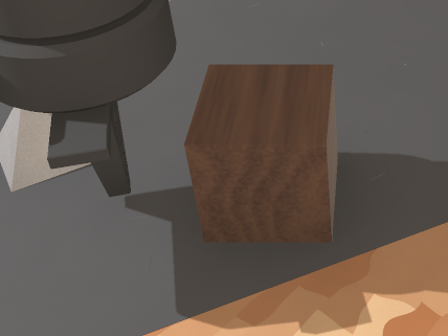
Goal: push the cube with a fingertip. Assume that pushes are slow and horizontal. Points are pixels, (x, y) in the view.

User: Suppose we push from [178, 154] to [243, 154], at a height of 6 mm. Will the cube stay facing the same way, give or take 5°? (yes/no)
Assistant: no
